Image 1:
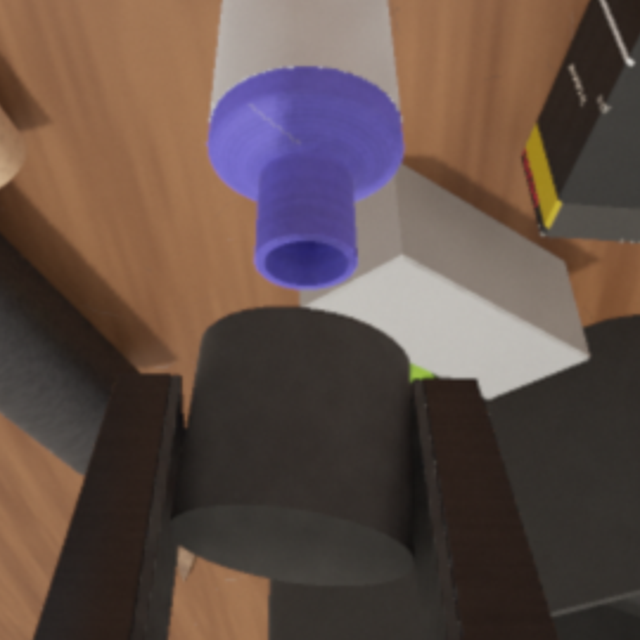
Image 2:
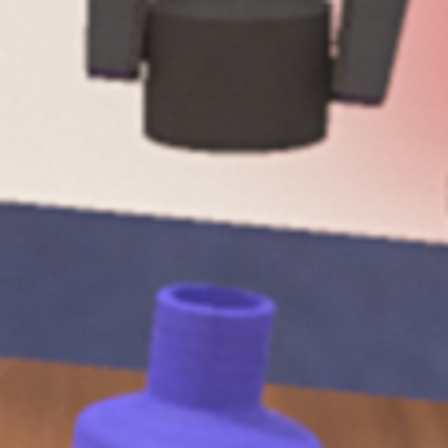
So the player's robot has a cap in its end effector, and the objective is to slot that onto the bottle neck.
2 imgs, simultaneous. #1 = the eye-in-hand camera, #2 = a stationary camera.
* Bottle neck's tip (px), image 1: x=306, y=264
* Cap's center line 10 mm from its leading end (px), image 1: x=293, y=500
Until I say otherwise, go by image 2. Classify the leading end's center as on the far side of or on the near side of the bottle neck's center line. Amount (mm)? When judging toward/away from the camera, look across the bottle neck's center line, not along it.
11 mm to the far side
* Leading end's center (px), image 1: x=305, y=354
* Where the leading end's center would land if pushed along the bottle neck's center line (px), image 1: x=304, y=204
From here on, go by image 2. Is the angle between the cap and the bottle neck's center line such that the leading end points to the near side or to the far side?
Far side
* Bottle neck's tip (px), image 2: x=216, y=298
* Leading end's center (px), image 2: x=234, y=136
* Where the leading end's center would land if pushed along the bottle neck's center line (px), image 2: x=216, y=273
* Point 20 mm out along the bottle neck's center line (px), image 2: x=244, y=89
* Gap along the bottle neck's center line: 14 mm
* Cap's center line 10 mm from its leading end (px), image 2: x=238, y=33
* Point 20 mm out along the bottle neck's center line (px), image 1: x=307, y=495
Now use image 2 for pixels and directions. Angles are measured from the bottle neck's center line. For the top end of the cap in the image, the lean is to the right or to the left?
left
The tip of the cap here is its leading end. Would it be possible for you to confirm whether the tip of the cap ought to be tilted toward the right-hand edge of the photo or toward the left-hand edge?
It ought to be tilted toward the left-hand edge.
